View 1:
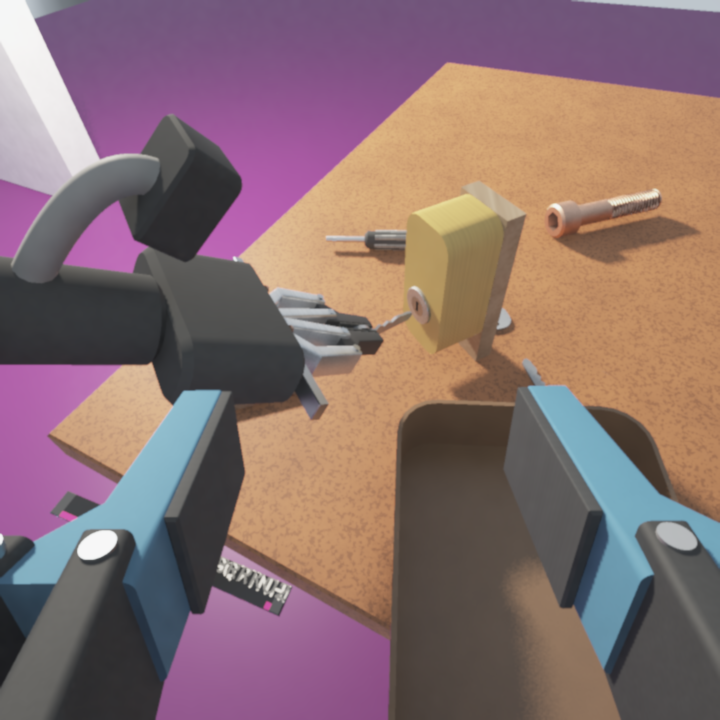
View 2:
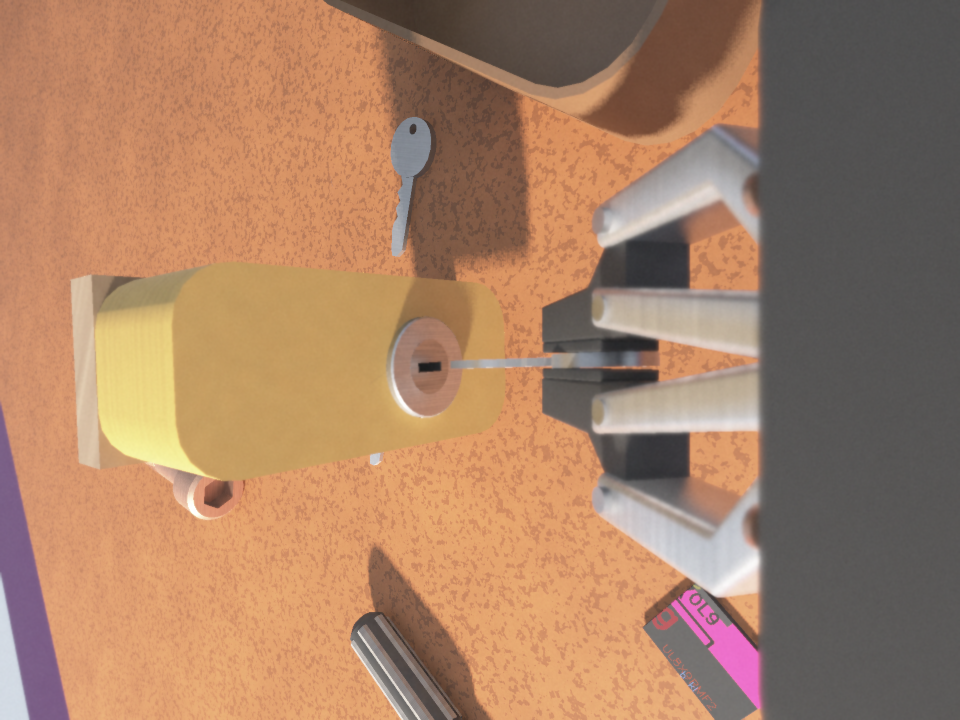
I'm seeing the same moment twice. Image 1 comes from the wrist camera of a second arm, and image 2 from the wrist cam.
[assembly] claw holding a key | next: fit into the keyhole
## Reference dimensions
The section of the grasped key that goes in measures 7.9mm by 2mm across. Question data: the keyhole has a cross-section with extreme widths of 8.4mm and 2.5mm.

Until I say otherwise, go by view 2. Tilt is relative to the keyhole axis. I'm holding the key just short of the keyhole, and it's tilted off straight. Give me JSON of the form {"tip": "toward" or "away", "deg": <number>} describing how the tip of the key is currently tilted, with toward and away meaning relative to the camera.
{"tip": "toward", "deg": 3}
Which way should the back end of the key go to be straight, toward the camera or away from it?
Toward the camera, by 3°.
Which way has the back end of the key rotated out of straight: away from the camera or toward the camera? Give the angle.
Away from the camera, 3°
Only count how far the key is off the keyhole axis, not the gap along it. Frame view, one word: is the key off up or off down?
up
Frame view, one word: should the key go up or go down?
down
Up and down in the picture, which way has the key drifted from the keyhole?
Up
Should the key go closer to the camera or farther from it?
Closer
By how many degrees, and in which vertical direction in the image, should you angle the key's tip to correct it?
2° up
